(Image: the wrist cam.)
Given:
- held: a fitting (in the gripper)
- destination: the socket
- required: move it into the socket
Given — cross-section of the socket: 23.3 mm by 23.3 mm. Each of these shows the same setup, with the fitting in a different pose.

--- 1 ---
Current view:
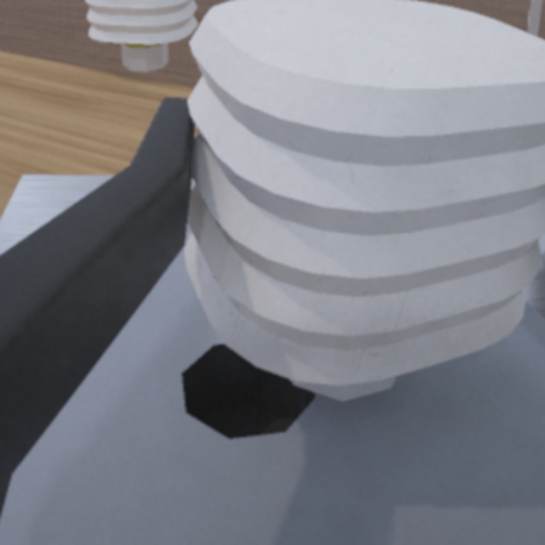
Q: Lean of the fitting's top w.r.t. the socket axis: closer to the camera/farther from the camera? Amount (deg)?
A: 4° farther
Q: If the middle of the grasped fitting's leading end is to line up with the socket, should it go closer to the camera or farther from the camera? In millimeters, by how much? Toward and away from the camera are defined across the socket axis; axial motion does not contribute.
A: 5.5 mm closer
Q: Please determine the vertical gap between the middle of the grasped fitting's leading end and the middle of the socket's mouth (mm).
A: 4.0

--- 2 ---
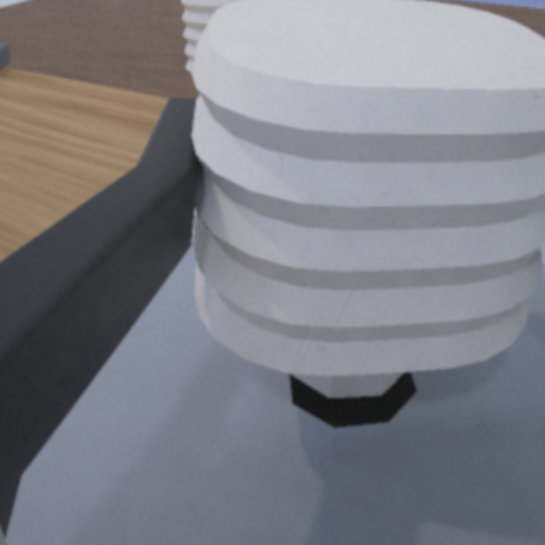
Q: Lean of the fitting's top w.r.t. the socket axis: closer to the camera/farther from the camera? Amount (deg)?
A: 1° closer
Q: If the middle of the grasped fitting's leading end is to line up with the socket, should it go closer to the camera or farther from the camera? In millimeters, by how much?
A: 1.2 mm closer
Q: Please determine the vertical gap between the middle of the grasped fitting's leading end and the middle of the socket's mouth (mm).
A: 5.9

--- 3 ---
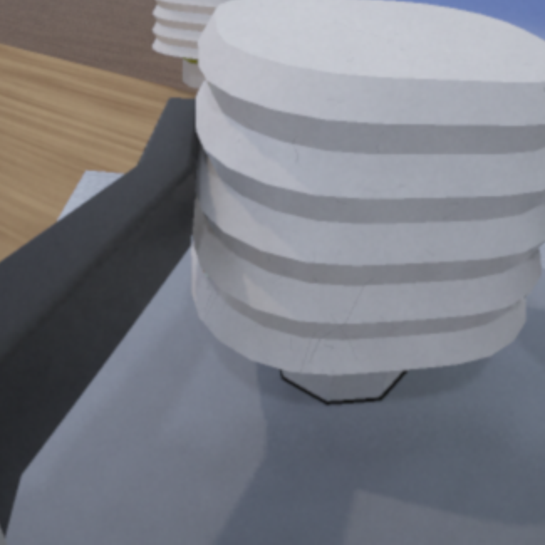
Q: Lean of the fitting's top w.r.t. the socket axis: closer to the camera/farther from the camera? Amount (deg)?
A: 0°
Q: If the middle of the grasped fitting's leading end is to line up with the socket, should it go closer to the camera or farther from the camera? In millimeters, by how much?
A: 0.0 mm
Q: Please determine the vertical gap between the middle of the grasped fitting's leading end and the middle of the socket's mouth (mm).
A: 0.3
